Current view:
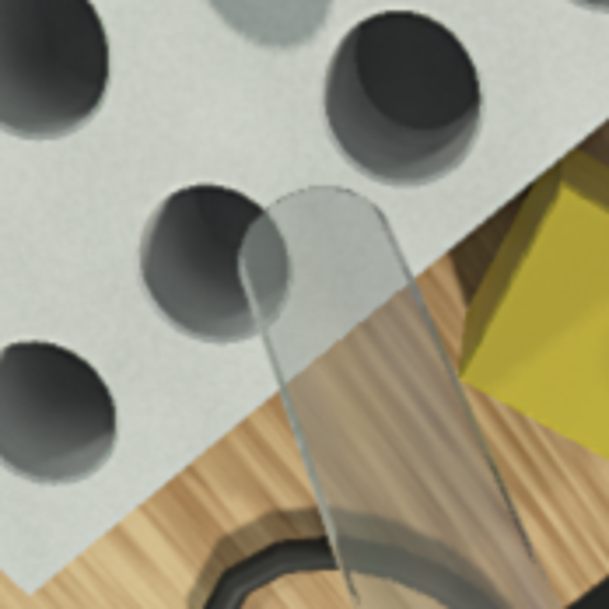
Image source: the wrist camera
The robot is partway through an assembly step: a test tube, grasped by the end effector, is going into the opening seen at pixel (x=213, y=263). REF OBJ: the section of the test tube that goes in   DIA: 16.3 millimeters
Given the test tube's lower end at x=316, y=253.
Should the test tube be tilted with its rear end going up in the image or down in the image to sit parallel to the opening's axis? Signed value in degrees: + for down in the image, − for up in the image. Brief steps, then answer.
Leading end at x=316, y=253
30 mm back along its center line: x=391, y=446
If it were straight, that would be at x=274, y=333
The difference has a component of 125.6 px down in the image
At about 11.18 px/mm, that's 125.6 / 11.18 = 11.2 mm
Its rear end leans asin(11.2 / 30) = 22° that way, so its leading end points up in the image
Answer: -22
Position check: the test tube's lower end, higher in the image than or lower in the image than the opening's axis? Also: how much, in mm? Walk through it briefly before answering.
Leading end at x=316, y=253, opening at x=213, y=263
Gap along the axis ≈ 23.4 mm
Pushed straight in, it lands at x=340, y=207
Its miss has a component of 56.8 px up in the image
Scale that way ≈ 8.94 px/mm
Offset = 56.8 / 8.94 = 6.4 mm
Answer: higher, 6.4 mm
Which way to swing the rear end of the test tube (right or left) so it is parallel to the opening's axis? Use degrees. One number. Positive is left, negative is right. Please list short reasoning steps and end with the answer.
Leading end at x=316, y=253
30 mm back along its center line: x=391, y=446
If it were straight, that would be at x=274, y=333
The difference has a component of 104.3 px right
At about 11.33 px/mm, that's 104.3 / 11.33 = 9.2 mm
Its rear end leans asin(9.2 / 30) = 18° that way, so its leading end points left
Answer: 18
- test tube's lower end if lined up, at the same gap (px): x=173, y=316
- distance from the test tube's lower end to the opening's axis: 16.7 mm
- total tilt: 29 degrees
